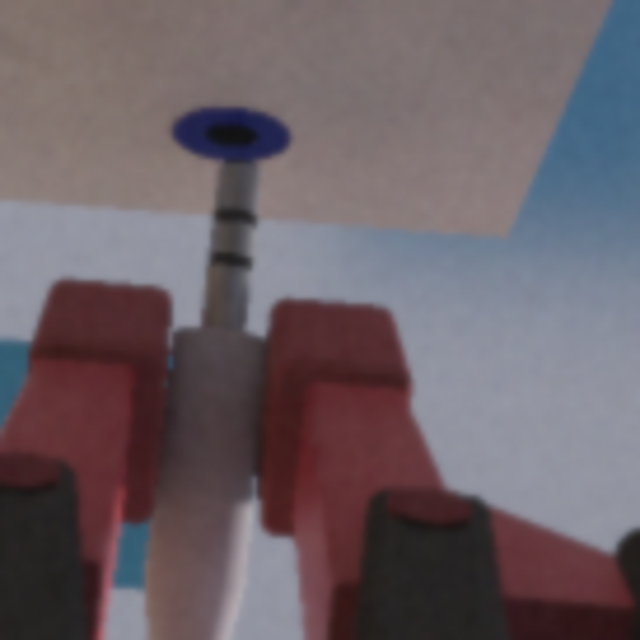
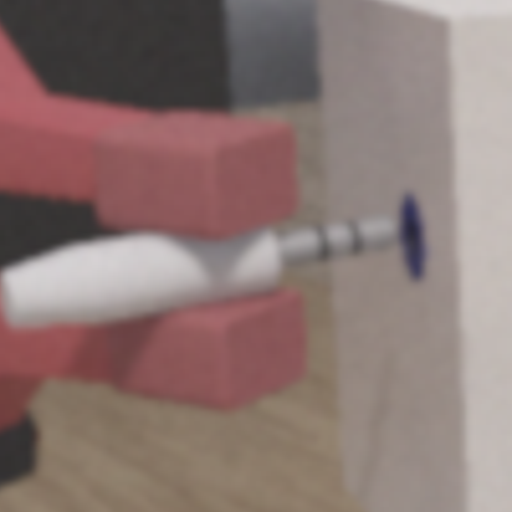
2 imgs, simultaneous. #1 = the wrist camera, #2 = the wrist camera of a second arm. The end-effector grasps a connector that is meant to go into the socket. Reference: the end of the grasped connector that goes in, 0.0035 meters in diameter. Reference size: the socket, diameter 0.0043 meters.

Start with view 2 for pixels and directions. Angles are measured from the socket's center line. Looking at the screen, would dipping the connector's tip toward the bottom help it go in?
Yes
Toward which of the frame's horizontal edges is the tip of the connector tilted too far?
Toward the top edge
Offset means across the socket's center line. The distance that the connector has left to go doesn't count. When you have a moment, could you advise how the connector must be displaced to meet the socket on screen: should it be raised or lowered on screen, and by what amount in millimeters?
Lowered, 0.8 mm
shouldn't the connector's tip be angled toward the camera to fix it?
yes
